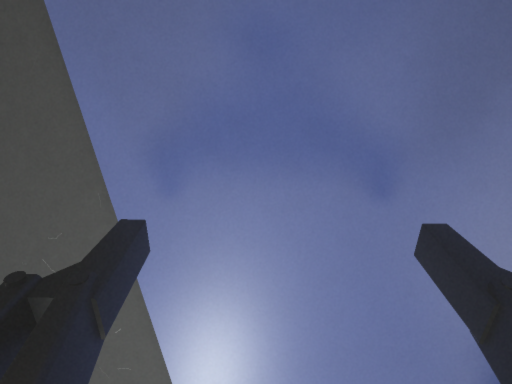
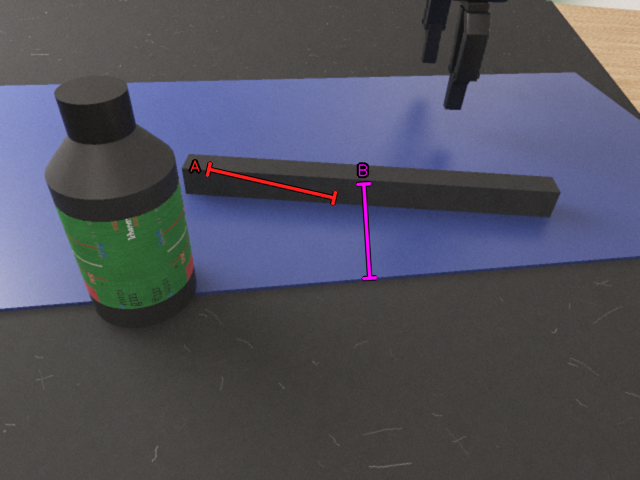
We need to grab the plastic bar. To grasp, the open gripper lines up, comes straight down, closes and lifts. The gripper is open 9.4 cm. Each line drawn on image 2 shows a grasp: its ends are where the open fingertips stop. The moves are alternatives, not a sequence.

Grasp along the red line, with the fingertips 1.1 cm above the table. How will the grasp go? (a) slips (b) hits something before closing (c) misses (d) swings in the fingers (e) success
b

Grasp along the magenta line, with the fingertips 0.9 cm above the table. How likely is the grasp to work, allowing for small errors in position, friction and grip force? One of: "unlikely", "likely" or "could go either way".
unlikely
